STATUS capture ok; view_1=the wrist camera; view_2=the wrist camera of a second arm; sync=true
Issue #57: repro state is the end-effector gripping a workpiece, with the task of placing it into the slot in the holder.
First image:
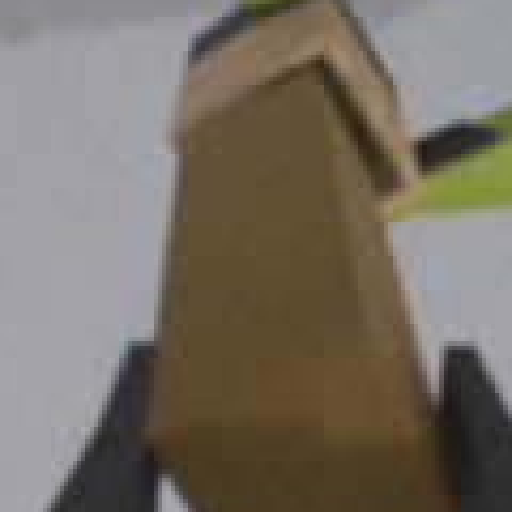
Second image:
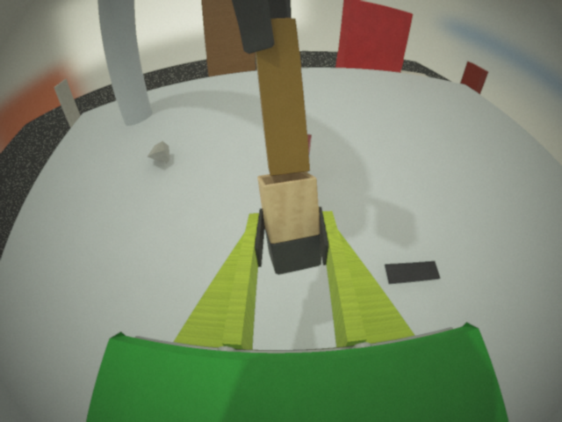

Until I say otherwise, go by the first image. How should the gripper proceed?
Twist the workpiece 5.5° counterclockwise, as seen from its rear end. Move the workpiece 2 mm right and 1 mm away from the camera. Then guide it straight in.
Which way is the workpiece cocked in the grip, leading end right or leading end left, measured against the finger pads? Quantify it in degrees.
left, 0.5°
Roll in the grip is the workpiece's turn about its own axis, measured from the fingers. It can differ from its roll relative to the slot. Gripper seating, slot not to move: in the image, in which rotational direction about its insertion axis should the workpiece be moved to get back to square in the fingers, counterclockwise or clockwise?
Clockwise
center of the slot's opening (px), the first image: [295, 163]
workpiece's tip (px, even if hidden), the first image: [280, 163]
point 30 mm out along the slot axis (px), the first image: [298, 263]
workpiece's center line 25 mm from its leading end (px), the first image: [287, 241]
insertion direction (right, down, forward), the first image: [0.02, -0.48, 0.88]
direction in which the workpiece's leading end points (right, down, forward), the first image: [-0.01, -0.46, 0.89]
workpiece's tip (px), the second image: [287, 169]
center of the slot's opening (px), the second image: [284, 176]
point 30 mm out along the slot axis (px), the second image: [278, 113]
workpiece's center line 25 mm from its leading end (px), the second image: [282, 117]
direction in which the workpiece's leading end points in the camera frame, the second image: [0.09, 0.92, 0.39]
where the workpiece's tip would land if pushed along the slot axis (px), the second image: [288, 175]
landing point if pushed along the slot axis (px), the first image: [280, 155]
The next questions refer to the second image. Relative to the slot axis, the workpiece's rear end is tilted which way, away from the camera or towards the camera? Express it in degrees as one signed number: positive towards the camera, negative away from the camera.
2.0
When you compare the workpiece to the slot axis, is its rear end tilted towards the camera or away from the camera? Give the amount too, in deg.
towards, 2.0°
